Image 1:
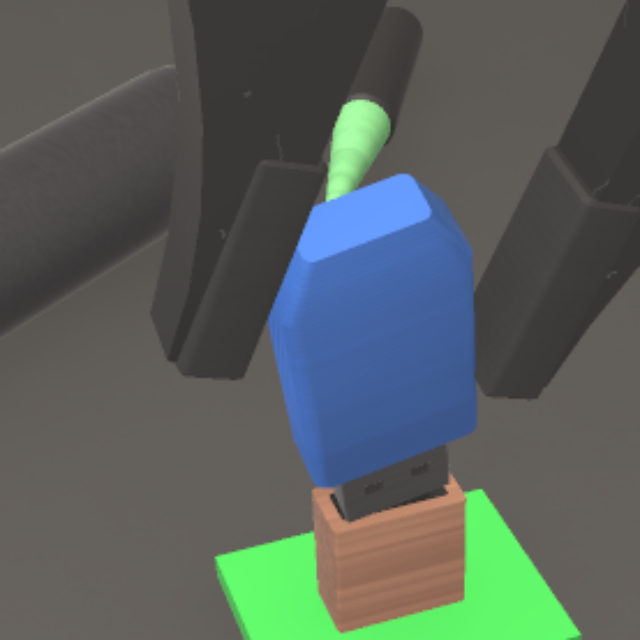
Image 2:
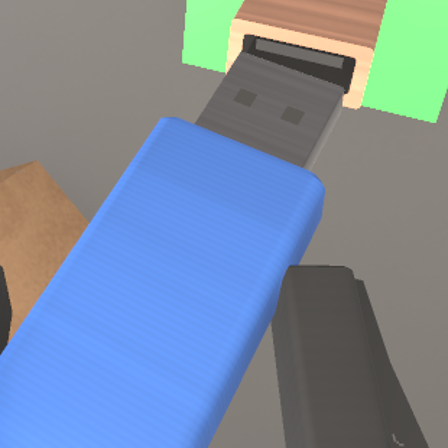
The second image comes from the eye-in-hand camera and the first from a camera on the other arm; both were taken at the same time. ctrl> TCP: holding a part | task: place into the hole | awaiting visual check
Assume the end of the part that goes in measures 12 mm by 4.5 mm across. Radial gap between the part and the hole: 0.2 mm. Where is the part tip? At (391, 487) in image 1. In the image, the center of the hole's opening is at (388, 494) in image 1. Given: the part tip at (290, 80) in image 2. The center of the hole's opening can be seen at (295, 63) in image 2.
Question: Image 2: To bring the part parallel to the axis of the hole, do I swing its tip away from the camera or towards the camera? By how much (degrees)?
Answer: away, 20 deg
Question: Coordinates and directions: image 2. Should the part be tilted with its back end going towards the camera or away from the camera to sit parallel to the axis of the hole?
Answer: towards
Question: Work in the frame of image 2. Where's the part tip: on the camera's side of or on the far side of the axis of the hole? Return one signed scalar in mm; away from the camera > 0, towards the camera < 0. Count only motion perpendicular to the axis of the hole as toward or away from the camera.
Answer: 1.1
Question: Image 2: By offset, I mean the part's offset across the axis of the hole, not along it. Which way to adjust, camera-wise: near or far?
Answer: Near.
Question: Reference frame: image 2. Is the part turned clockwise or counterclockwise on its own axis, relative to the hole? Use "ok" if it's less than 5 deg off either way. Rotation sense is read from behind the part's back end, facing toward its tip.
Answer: ok
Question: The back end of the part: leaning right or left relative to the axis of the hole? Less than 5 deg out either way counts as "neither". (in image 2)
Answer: left
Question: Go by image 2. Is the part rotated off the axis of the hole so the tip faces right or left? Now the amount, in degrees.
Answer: right, 7 deg
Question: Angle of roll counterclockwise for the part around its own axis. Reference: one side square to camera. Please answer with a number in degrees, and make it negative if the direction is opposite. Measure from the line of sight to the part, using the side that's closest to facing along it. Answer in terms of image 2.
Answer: 16
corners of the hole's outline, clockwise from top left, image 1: (328, 494), (432, 468), (449, 494), (343, 521)
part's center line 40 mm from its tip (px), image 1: (364, 265)
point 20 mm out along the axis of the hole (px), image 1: (385, 344)
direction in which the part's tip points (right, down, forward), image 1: [0.15, 0.53, 0.83]
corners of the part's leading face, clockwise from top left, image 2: (240, 49), (345, 86), (341, 112), (241, 75)
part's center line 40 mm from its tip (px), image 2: (92, 421)
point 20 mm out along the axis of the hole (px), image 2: (250, 177)
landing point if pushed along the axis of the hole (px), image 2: (294, 72)
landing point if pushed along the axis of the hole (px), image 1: (391, 500)
